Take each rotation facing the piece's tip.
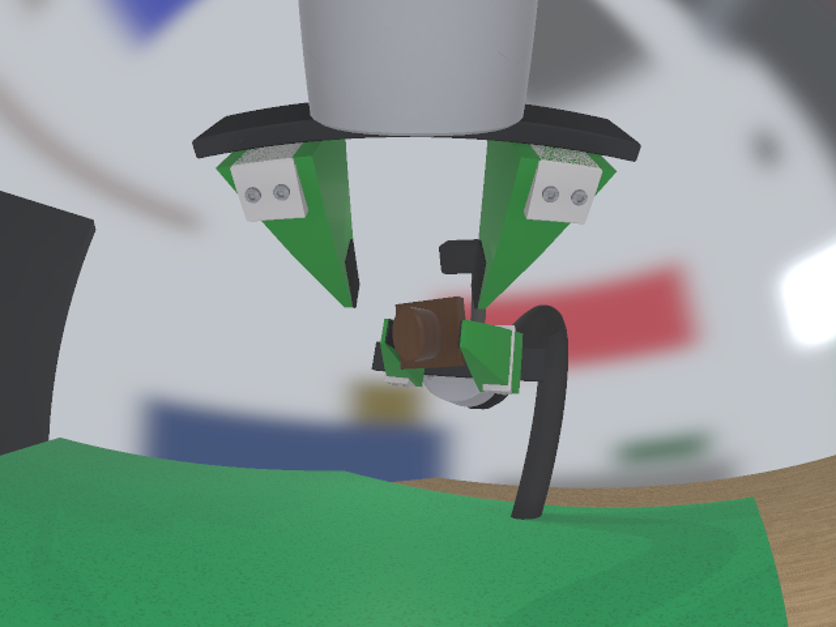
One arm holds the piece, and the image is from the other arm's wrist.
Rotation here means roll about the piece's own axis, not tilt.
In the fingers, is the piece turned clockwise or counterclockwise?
Counterclockwise
